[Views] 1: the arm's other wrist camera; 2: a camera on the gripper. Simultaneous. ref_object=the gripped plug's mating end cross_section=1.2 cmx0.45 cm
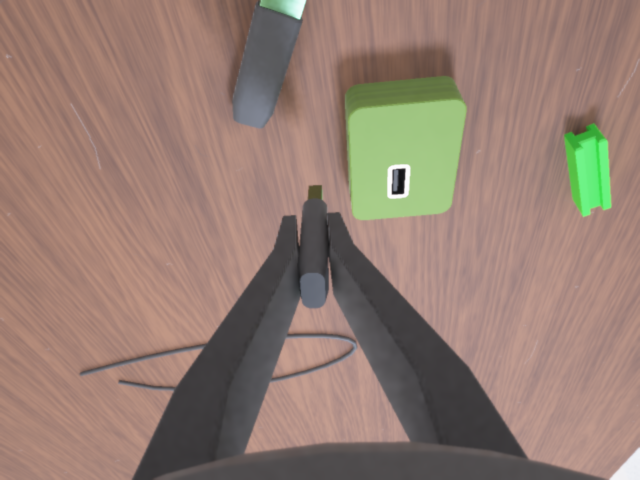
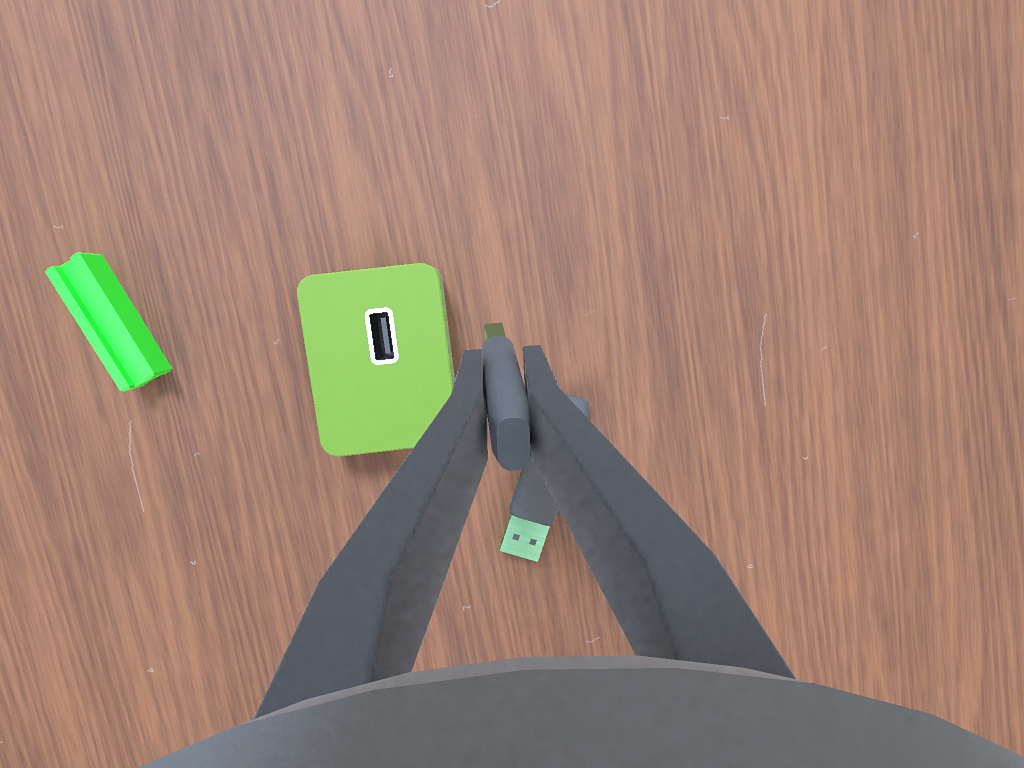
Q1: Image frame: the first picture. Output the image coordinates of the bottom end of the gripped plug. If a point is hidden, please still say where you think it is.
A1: (316, 201)
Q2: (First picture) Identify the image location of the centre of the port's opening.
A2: (398, 181)
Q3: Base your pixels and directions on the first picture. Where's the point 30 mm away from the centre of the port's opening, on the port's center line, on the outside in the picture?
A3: (413, 242)
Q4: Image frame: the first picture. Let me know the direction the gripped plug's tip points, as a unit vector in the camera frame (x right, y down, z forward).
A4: [0.01, -0.51, 0.86]
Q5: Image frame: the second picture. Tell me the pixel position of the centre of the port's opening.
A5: (381, 336)
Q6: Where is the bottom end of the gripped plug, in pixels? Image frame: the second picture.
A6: (494, 345)
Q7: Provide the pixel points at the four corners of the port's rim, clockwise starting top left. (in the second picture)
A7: (368, 313), (388, 311), (394, 358), (375, 360)
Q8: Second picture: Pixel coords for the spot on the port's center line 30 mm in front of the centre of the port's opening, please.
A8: (360, 346)
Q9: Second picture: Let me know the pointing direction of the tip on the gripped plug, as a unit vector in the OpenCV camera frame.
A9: [-0.09, -0.41, 0.91]
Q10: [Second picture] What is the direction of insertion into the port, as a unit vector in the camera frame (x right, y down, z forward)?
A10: [-0.04, -0.15, 0.99]
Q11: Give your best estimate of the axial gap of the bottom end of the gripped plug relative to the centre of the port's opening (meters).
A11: 0.0118
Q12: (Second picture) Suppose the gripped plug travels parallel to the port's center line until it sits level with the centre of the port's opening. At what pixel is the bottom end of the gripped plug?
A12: (494, 341)
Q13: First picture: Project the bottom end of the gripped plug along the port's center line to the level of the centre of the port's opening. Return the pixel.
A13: (314, 178)
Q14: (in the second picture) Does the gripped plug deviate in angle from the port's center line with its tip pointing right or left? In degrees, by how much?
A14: 3° left
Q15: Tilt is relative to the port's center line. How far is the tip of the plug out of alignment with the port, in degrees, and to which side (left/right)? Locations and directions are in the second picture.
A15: 3 degrees, left
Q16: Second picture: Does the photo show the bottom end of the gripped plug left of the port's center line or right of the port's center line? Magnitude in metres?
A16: 0.0300 m right
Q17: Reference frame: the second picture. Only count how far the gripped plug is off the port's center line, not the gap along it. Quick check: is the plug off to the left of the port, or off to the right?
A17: It's off to the right.
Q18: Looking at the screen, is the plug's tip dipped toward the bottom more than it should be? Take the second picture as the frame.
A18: No
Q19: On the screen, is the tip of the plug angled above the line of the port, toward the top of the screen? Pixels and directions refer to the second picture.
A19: Yes
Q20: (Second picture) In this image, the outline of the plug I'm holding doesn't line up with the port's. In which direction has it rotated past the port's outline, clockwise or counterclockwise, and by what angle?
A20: Clockwise, 3°.
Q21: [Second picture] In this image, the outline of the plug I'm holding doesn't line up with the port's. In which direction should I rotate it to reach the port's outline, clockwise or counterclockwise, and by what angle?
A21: Counterclockwise, 3°.
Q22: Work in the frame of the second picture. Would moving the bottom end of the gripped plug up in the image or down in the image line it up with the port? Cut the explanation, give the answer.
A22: up
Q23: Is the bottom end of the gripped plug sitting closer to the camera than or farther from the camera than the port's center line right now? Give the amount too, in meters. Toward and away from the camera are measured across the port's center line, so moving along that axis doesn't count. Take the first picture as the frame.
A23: 0.0074 m closer
